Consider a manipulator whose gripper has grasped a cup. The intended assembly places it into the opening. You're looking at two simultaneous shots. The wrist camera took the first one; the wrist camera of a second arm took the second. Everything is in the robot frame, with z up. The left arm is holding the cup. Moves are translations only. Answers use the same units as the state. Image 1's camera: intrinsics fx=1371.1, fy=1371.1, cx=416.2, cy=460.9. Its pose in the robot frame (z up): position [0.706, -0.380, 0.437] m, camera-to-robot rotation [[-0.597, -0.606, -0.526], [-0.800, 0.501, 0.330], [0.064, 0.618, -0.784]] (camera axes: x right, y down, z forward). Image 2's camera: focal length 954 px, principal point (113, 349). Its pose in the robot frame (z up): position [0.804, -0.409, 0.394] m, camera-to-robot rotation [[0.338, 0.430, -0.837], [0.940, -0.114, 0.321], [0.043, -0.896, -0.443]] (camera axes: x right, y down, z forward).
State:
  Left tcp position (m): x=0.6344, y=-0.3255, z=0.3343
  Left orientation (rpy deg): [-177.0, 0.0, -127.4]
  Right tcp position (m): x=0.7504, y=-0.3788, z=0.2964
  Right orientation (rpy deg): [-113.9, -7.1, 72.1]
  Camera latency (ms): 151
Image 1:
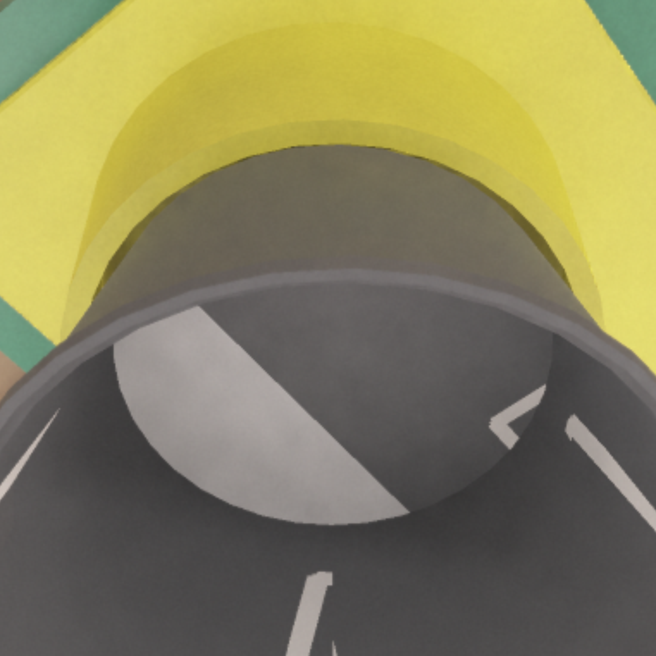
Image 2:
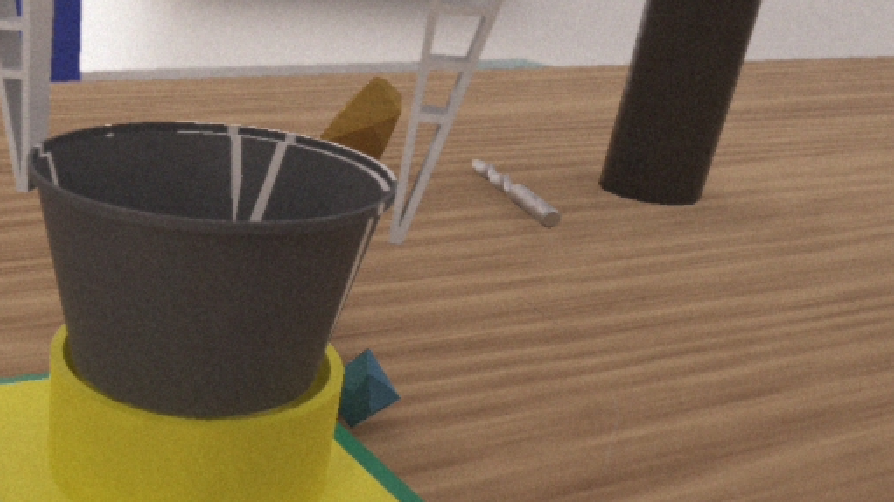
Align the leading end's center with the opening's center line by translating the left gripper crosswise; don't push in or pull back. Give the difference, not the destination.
x=-0.0028, y=0.0020, z=0.0000

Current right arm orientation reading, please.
[-113.9, -7.1, 72.1]
